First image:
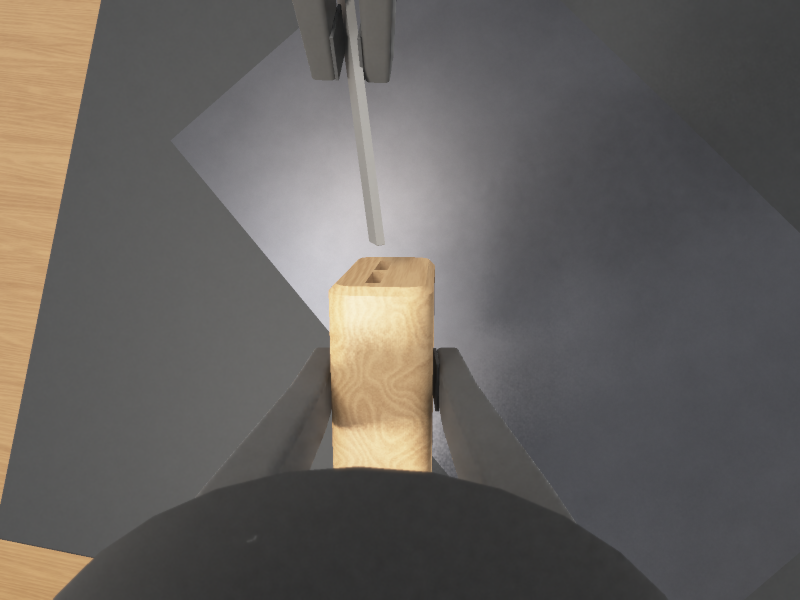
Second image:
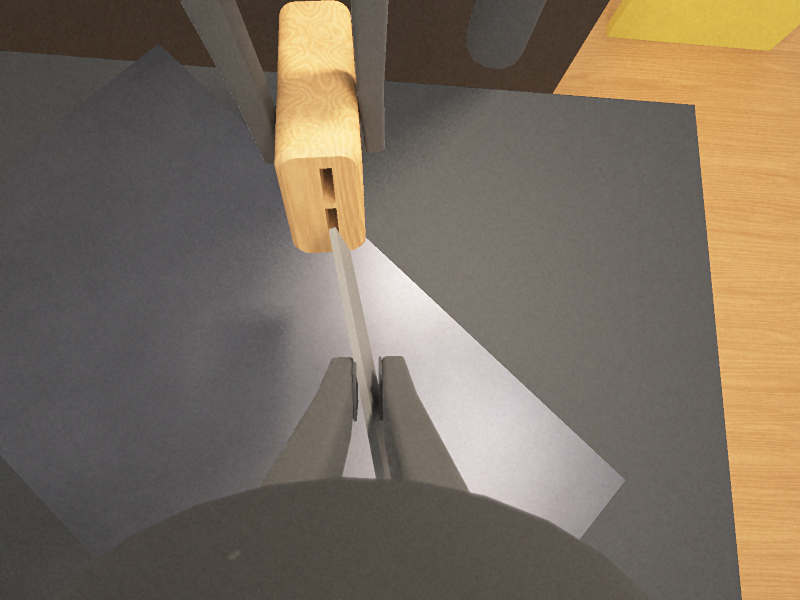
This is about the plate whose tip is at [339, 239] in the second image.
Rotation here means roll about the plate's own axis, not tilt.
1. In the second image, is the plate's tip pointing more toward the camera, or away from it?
Away
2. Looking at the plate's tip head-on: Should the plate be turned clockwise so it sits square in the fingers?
No
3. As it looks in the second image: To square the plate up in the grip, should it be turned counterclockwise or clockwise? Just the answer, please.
Clockwise
